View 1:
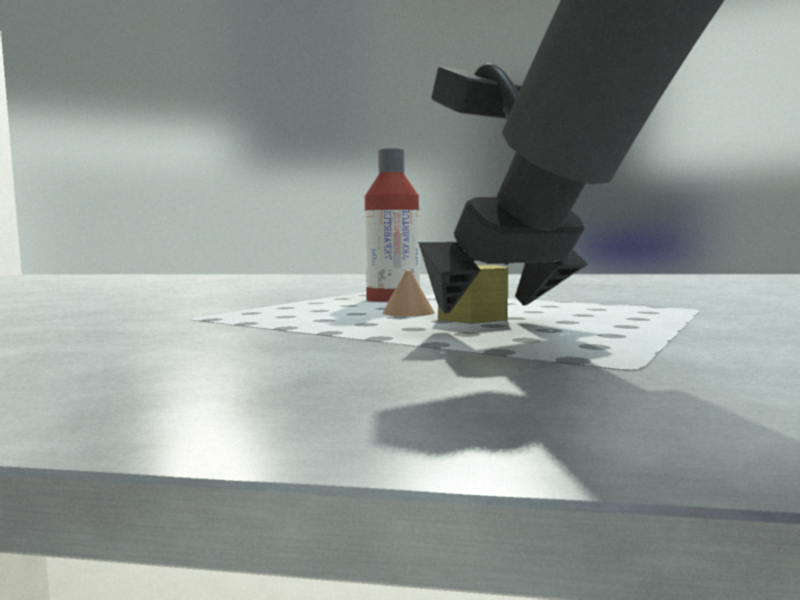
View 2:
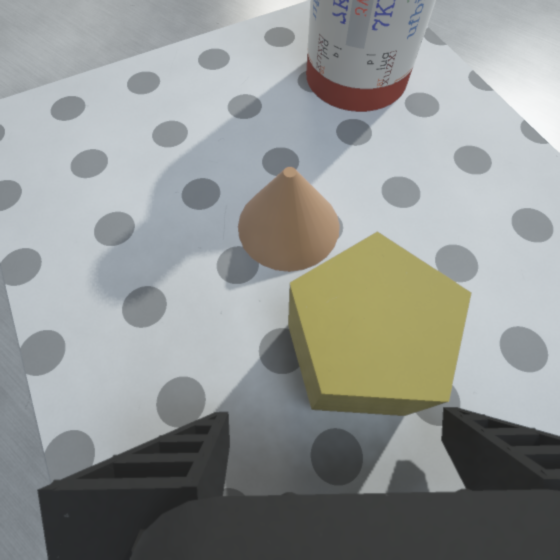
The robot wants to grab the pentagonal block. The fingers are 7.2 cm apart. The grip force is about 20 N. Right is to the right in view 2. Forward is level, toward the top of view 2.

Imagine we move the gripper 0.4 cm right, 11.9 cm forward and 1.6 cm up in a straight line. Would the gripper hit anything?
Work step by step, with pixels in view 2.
Path of the gripper's tip: [335, 426] to [332, 126]
Height above the table: 1.6 cm to 3.2 cm
After 1.9 cm, a finger hits the pentagonal block at [437, 349].
Answer: Yes
